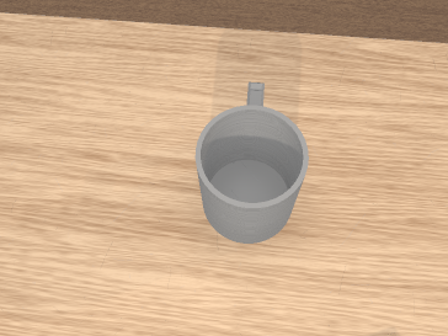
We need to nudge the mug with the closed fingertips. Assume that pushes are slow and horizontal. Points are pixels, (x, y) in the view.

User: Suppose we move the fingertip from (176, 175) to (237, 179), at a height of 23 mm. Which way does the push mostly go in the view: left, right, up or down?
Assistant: right

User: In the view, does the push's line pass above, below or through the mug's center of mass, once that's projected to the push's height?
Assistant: Through it

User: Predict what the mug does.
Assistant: It slides along with almost no turn.
